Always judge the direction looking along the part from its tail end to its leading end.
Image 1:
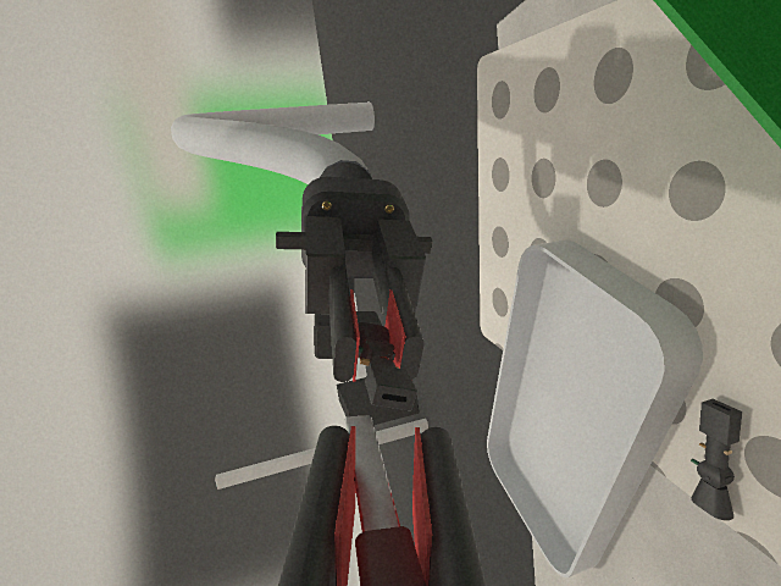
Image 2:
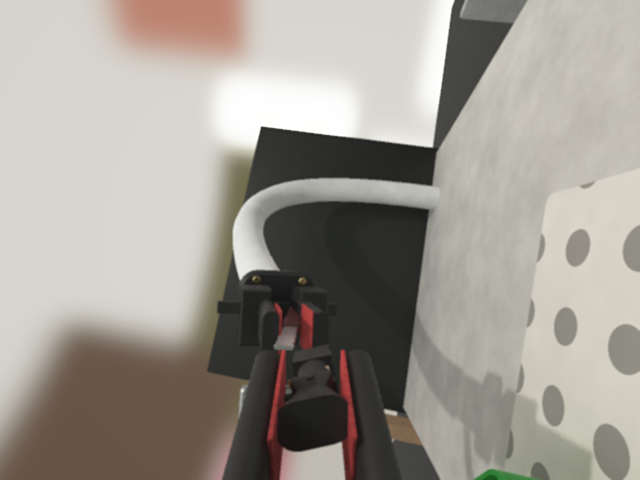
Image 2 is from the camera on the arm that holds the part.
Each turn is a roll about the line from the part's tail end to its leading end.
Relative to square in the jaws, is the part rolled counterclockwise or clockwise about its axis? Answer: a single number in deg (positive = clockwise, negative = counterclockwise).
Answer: -12

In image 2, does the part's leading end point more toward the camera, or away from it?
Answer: away
